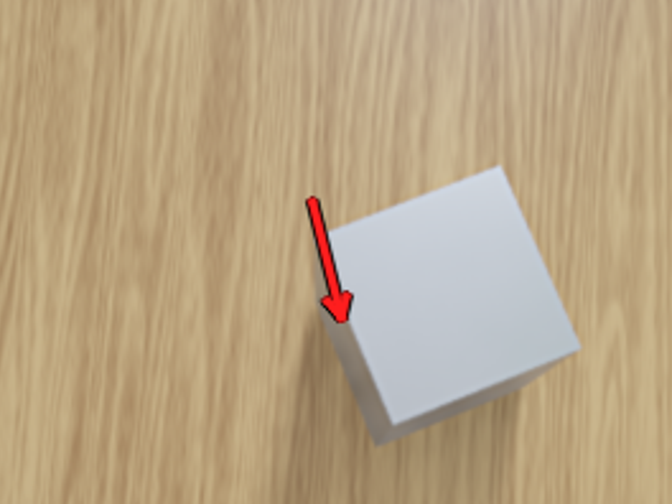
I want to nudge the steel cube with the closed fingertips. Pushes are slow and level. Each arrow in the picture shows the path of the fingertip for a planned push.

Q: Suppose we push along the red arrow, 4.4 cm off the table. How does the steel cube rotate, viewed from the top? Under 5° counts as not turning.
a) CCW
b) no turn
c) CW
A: a
